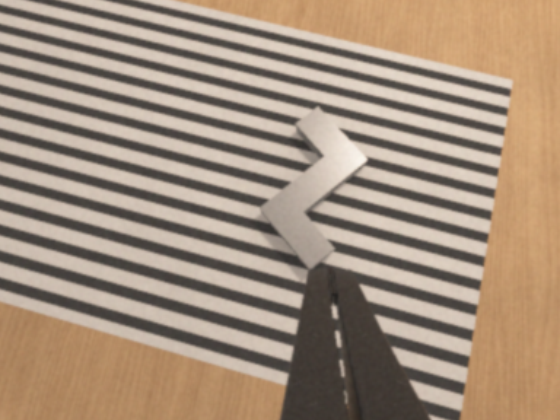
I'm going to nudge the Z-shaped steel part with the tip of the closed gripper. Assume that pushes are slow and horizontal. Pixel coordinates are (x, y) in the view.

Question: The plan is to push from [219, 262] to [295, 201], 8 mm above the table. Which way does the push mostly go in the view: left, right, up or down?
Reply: right

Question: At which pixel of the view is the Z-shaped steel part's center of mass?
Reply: [314, 186]

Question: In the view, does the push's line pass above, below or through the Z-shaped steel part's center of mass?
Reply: Through it

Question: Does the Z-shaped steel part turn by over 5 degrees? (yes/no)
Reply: no
